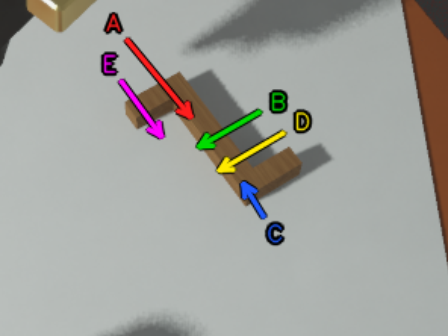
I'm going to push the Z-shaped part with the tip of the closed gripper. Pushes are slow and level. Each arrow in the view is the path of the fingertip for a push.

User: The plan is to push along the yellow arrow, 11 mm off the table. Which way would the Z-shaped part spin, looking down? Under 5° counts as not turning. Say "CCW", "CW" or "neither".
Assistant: CW
